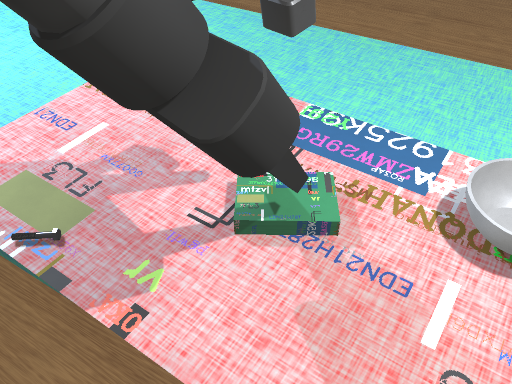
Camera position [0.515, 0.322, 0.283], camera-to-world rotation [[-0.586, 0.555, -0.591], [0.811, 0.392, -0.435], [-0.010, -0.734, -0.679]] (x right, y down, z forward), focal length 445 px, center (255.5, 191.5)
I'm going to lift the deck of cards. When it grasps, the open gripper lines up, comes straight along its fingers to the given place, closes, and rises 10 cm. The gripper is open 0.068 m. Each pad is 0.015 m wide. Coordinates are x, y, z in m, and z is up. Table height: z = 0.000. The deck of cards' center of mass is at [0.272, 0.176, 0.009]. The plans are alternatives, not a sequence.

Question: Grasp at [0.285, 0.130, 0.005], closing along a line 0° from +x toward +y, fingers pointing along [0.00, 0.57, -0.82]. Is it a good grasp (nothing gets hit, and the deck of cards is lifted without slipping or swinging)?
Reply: No.

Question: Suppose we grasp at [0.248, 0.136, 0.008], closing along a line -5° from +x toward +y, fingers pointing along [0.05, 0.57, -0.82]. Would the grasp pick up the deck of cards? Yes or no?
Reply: No

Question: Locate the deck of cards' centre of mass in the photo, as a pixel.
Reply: [285, 201]
